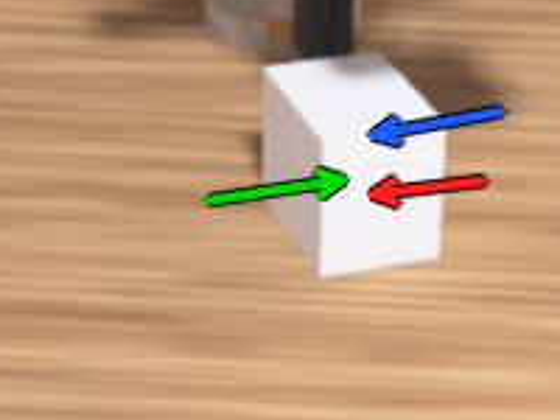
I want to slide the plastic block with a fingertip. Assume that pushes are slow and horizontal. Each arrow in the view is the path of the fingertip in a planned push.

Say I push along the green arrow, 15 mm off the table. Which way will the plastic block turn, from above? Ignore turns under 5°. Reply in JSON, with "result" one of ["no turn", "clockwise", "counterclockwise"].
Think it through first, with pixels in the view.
The push goes from (210, 200) to (342, 180).
In the view, it goes mostly right.
The center of mass is at (350, 161). Projected to the push's height, it's at (350, 178).
The push's line passes through the center of mass.
Pushing right, through the center of mass, slides it with almost no turn.
Answer: {"result": "no turn"}
